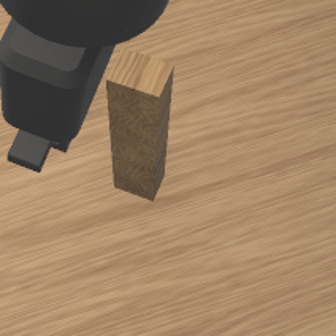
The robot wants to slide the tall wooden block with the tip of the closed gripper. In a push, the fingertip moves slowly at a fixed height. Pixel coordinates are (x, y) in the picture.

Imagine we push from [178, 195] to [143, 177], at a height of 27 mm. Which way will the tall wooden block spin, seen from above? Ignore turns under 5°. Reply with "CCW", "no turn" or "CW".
CW
